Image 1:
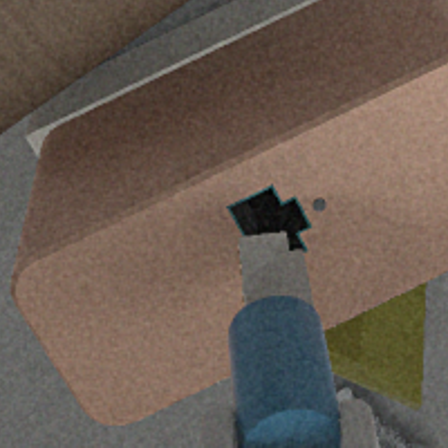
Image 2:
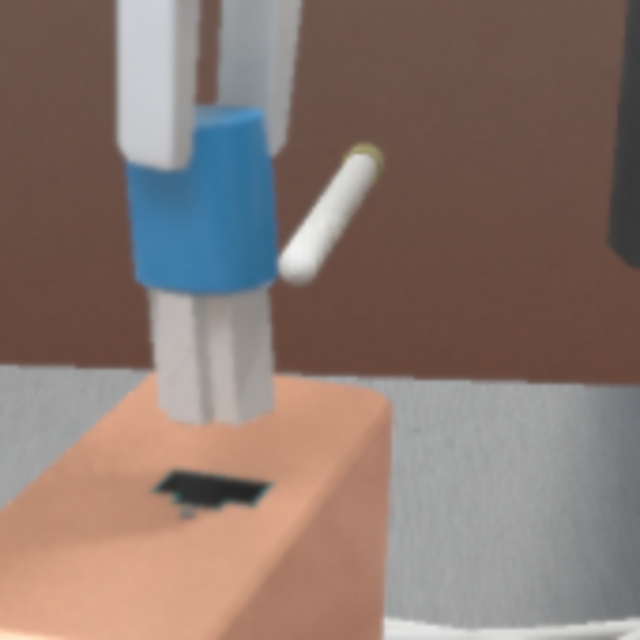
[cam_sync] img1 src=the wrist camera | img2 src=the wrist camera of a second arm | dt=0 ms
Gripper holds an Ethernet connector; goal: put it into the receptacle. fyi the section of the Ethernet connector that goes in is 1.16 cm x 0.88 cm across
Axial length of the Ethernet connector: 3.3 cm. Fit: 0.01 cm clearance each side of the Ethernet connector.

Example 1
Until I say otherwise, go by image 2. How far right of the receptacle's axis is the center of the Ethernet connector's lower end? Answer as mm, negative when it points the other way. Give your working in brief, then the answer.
Leading end at [217, 411], receptacle at [212, 487]
Gap along the axis ≈ 8.7 mm
Pushed straight in, it lands at [216, 482]
Its miss has a component of 3.9 px right
Scale that way ≈ 8.8 px/mm
Offset = 3.9 / 8.8 = 0.4 mm
=> 0.4
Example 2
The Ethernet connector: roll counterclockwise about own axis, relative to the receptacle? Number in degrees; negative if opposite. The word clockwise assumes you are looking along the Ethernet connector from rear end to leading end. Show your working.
Across its leading end, its midline runs from [178, 404] to [256, 418]
Matched to the receptacle, that would run from [169, 409] to [266, 413]
So it's rolled about 21° clockwise
=> -21
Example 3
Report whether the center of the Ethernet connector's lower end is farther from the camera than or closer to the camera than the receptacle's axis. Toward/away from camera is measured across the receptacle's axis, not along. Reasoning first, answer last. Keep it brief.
Image 2: leading end at [217, 411], receptacle at [212, 487]
Image 1: leading end at [264, 267], receptacle at [267, 229]
Let g be the gap along the axis, d the offset away from image 2's camera, and s the offset to the right in image 2
s ≈ 0.4 mm
In image 2 it looks 8.6 mm out along the axis: 0.92 g + 0.4 d = 8.6
In image 1 it looks -1.4 mm across the axis (right is positive): -0.81 d - 0.58 s = -1.4
Solving: g = 8.7 mm, d = 1.4 mm
=> Farther
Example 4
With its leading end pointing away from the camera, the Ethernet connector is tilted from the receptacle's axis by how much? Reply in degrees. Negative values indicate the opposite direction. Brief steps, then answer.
Leading end at [217, 411]
30 mm back along its center line: [196, 143]
If it were straight, that would be at [219, 147]
The difference has a component of 5.0 px farther from the camera
At about 2.38 px/mm, that's 5.0 / 2.38 = 2.1 mm
Its rear end leans asin(2.1 / 30) = 4° that way, so its leading end points closer to the camera
=> -4
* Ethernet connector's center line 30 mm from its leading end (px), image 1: [290, 441]
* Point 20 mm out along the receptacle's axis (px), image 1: [282, 311]
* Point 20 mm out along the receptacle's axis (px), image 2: [214, 319]
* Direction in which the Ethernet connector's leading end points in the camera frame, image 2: [0.06, 0.93, 0.37]
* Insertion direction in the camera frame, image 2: [-0.02, 0.90, 0.44]
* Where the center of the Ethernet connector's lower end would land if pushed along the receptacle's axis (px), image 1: [259, 233]
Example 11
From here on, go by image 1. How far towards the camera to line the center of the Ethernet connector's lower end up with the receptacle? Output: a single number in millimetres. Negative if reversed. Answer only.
0.5
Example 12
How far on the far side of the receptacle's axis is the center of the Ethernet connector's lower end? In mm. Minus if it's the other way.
0.5
